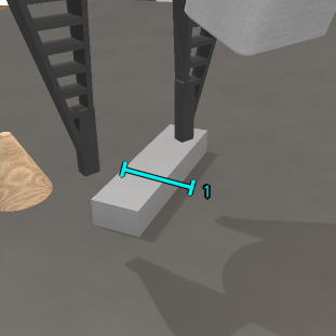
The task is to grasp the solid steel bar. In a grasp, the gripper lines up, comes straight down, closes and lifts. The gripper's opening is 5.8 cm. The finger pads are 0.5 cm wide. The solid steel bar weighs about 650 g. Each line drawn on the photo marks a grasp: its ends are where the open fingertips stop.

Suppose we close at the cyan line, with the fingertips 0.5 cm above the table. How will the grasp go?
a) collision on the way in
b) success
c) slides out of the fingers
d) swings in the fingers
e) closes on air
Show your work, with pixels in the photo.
Open fingertips: (123, 169) and (191, 187)
Way in: clear.
The fingers overlap it by 1.5 cm from their tips.
Width at the pads: 3.3 cm
Once gripped, the pads press on it about 5° from head-on.
Weight: about 650 g
Center of mass: (156, 172), 0.0 cm horizontally from the middle of where it's gripped
The pads can hold that.
Answer: b
